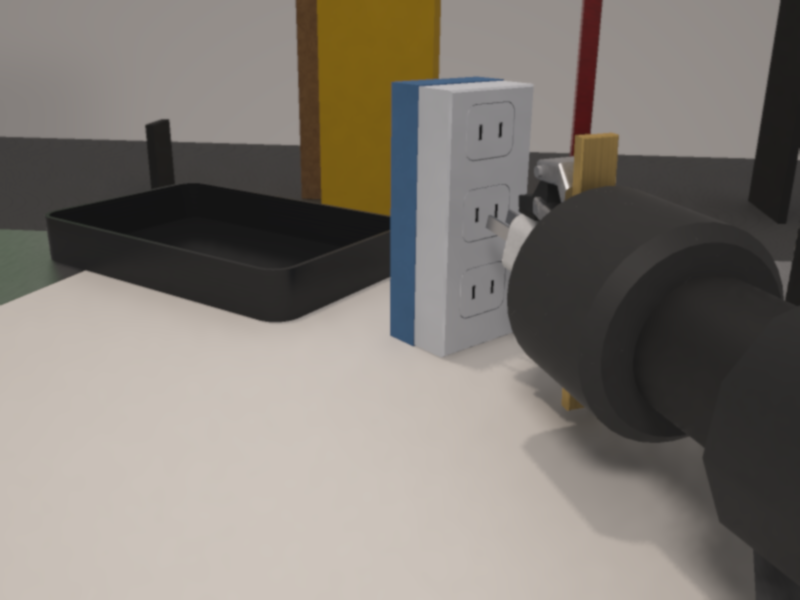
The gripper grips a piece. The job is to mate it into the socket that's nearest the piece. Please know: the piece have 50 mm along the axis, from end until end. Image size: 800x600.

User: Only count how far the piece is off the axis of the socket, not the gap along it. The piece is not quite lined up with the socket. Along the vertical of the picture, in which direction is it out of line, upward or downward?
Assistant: Downward
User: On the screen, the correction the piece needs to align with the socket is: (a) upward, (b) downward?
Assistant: (a) upward
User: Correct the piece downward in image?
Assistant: No
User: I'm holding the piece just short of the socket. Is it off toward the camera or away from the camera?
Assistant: It's off toward the camera.
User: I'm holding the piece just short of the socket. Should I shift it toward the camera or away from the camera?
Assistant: I should shift it away from the camera.
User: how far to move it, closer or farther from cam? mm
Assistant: farther, 3.3 mm
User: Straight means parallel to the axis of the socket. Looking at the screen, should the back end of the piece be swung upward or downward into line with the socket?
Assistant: upward
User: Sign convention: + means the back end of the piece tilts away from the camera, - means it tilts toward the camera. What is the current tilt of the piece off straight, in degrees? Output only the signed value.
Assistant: +5.5
